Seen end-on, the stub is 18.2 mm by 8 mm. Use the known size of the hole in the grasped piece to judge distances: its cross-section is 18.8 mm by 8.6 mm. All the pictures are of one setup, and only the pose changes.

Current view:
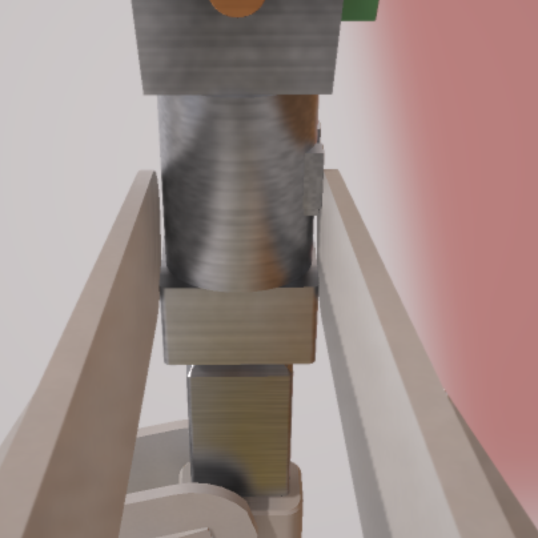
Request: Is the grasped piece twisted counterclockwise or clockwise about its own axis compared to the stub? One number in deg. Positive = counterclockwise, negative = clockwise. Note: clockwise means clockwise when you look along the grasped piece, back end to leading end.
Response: 0

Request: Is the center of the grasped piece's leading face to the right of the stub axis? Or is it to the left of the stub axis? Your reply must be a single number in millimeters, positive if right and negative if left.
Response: 0.0
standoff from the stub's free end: 4.2 mm

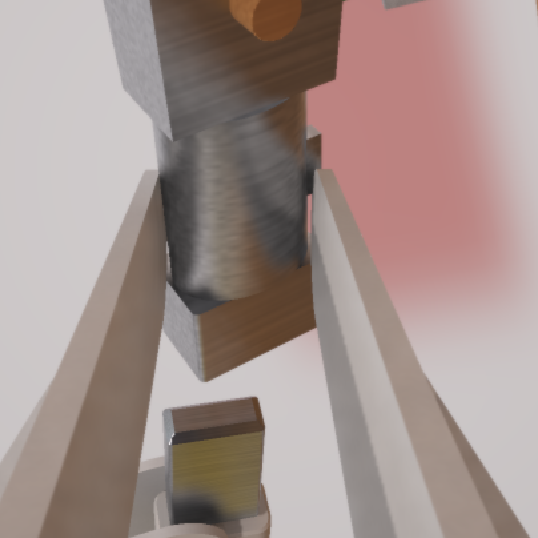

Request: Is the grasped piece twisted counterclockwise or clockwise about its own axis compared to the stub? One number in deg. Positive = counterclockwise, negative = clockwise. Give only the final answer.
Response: 20

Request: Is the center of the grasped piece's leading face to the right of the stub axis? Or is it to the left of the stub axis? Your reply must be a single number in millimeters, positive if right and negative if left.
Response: 5.0
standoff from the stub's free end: 22.6 mm

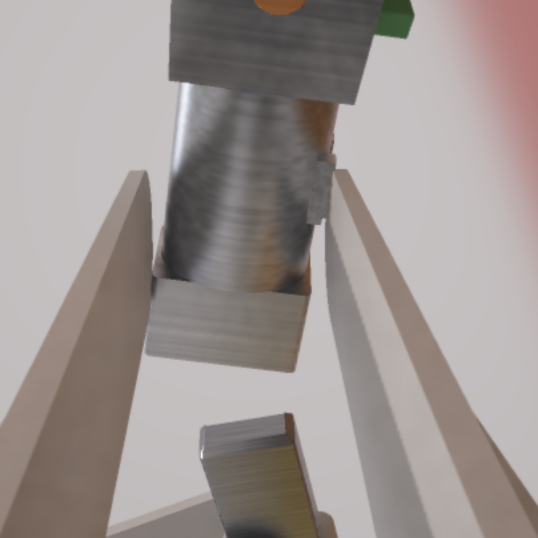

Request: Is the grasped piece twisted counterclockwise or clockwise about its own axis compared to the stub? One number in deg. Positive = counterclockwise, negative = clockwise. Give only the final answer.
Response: -3

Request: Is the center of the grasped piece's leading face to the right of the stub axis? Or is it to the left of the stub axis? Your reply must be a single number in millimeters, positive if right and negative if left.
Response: 0.8
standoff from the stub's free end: 27.0 mm
